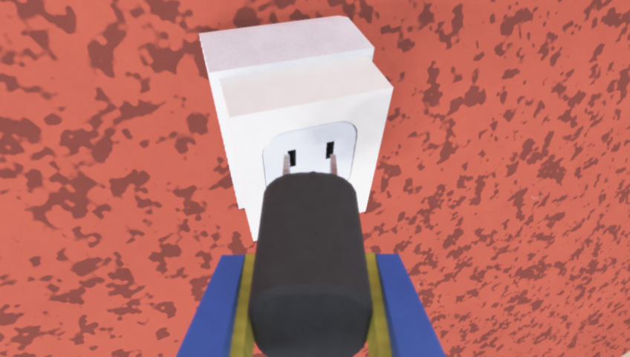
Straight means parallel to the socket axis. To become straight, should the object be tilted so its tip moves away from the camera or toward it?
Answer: It should be tilted so its tip moves toward the camera.
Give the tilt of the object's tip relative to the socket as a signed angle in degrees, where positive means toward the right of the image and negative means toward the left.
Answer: +15°
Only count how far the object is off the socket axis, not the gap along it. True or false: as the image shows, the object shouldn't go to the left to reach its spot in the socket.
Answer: True
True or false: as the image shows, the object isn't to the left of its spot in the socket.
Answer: False
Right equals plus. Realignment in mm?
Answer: 1.6 mm
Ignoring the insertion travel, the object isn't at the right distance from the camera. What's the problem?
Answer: It's too close to the camera.
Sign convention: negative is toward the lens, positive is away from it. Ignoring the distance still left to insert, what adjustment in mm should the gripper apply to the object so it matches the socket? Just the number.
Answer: 8.7
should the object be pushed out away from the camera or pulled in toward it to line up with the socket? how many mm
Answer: pushed out away from the camera, 8.7 mm
